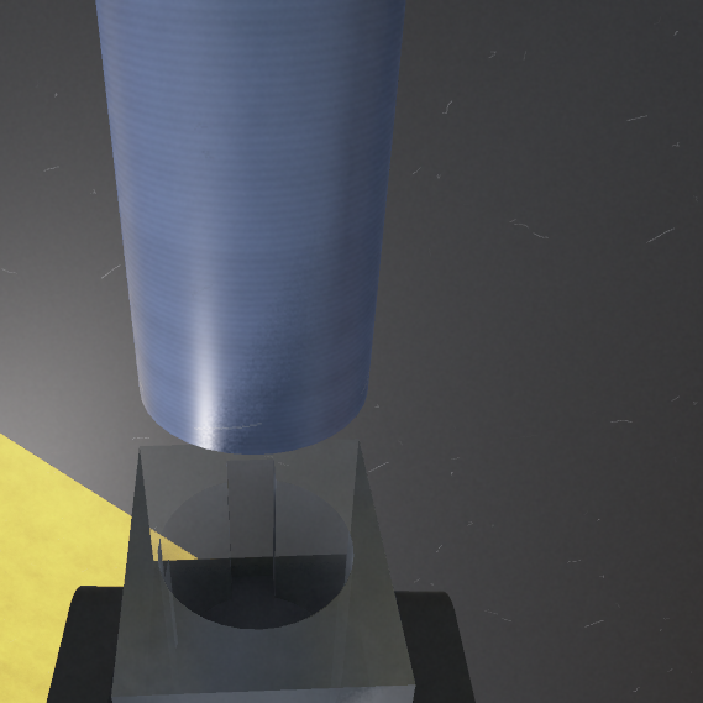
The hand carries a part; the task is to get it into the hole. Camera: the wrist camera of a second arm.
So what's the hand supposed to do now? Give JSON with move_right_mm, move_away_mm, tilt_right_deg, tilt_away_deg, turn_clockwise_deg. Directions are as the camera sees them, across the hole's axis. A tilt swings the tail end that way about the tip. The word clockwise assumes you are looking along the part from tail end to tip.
{"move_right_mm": 0.0, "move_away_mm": 0.0, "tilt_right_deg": 0, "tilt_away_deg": 0, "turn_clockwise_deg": -4}
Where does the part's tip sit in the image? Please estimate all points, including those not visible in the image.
[253, 378]
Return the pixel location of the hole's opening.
[255, 546]
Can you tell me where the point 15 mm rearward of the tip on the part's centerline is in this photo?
[251, 137]
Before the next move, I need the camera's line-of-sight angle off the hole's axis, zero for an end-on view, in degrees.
41.7
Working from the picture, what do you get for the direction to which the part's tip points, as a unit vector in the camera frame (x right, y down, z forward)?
[0.01, 0.81, 0.58]
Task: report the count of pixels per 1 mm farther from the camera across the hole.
10.6
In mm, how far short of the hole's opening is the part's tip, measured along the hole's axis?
15.1 mm
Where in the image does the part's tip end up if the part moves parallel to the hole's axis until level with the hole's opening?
[255, 546]
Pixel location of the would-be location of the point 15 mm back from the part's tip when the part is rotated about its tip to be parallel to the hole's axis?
[250, 137]
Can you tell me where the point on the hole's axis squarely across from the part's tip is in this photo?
[253, 378]
